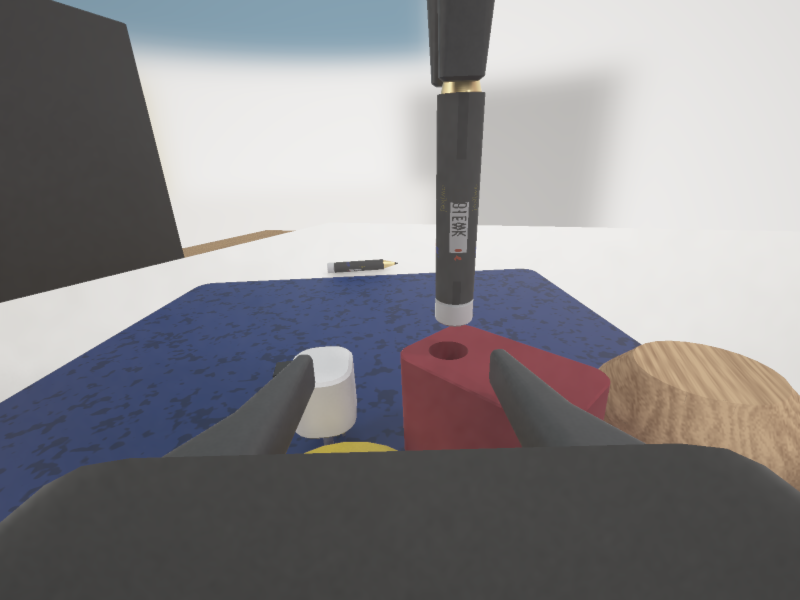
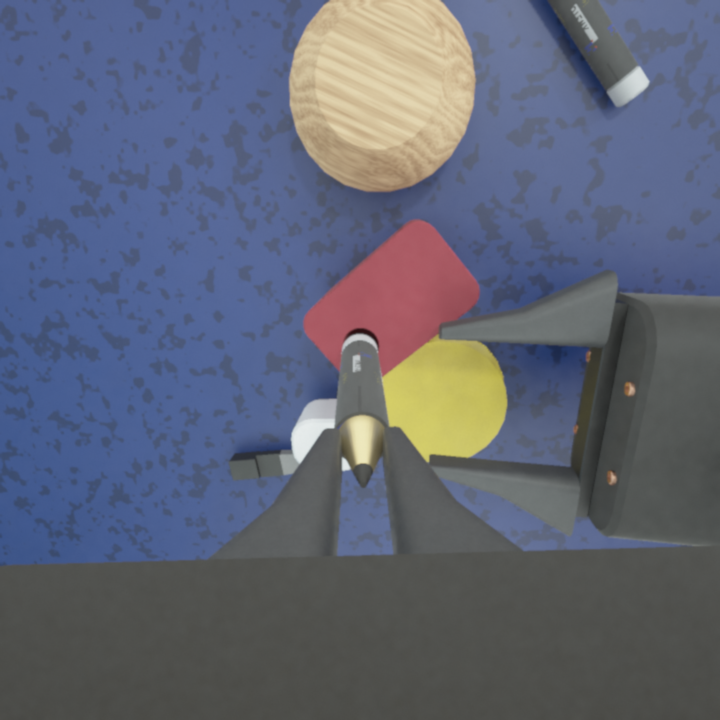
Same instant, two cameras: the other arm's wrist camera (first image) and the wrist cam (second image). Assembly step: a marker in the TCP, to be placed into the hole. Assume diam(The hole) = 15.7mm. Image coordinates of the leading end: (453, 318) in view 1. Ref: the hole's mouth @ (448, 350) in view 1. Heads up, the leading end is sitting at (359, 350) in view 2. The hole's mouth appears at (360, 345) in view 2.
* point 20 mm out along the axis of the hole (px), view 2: (356, 359)
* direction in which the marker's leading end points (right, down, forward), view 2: [-0.01, -0.30, 0.95]
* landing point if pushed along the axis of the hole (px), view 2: (362, 341)
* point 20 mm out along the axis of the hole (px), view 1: (448, 303)
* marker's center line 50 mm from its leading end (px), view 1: (458, 183)
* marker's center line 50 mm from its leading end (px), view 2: (361, 398)
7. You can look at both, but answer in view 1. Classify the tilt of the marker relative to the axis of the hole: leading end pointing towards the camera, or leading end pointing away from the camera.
away
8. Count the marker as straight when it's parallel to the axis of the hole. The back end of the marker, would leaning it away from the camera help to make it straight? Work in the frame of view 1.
Yes
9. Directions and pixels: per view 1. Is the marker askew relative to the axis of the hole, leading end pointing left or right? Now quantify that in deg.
left, 1.1 degrees
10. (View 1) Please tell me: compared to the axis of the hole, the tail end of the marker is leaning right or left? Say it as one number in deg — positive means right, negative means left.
1.1
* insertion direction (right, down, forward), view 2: [0.09, -0.30, 0.95]
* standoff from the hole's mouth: 14 mm
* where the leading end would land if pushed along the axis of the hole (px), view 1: (453, 350)
